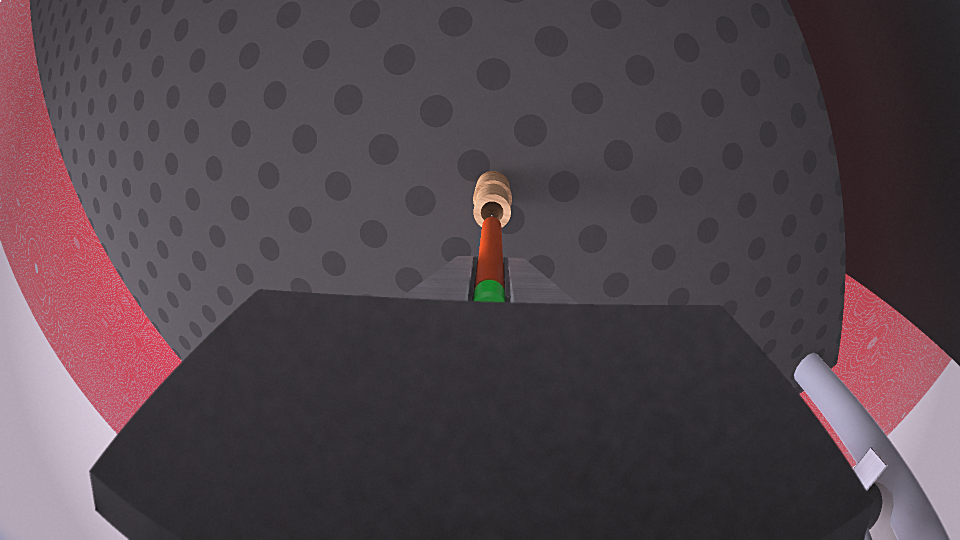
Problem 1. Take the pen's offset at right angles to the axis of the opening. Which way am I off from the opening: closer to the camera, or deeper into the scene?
Closer to the camera.

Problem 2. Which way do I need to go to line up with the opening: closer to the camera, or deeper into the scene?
Deeper into the scene.

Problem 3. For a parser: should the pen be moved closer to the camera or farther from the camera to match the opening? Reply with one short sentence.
It should be moved farther from the camera.
